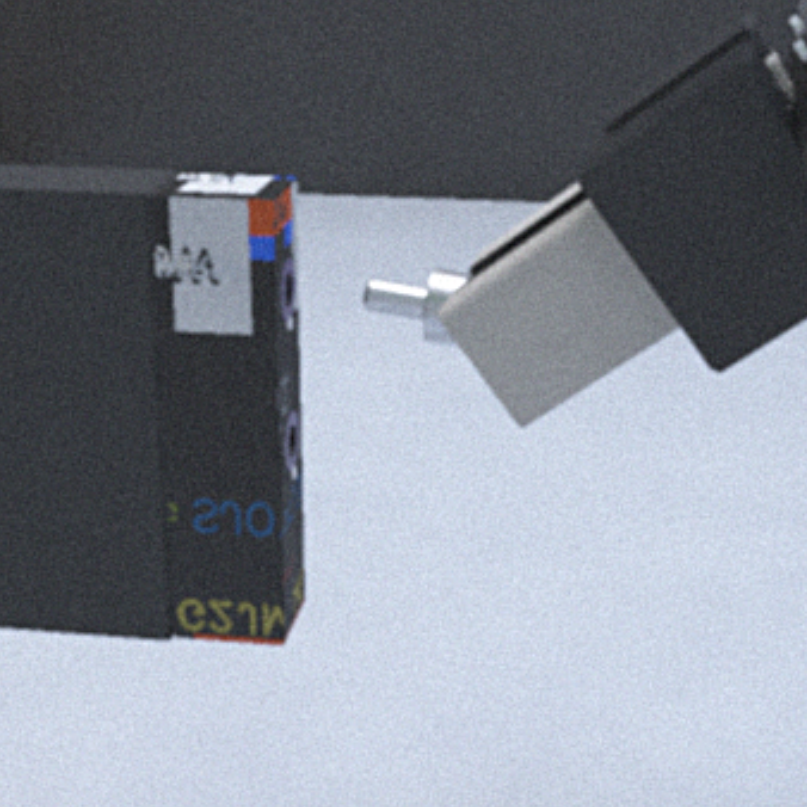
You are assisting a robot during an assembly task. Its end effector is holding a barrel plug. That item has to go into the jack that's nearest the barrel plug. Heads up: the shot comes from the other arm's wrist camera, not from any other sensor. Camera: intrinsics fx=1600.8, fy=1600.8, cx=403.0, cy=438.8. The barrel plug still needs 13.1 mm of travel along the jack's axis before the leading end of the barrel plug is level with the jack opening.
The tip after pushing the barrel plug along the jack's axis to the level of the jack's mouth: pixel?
(288, 290)

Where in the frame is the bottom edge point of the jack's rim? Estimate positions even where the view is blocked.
(287, 308)

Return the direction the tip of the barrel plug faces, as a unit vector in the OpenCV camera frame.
[-0.97, -0.18, 0.15]

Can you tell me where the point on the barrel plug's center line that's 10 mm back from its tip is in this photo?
(424, 304)

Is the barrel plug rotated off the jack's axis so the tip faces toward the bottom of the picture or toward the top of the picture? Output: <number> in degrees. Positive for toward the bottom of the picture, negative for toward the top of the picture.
-7

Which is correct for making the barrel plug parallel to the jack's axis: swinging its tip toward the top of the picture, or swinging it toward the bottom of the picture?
Down

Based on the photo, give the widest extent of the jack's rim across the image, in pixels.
36 px

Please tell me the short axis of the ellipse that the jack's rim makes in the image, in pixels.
8 px

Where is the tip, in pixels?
(366, 294)

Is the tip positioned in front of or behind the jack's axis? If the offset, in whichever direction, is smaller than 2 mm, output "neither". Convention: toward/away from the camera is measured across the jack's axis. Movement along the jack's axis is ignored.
neither

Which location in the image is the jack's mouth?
(288, 290)

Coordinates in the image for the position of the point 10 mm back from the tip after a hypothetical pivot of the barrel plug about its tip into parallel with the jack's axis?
(425, 296)
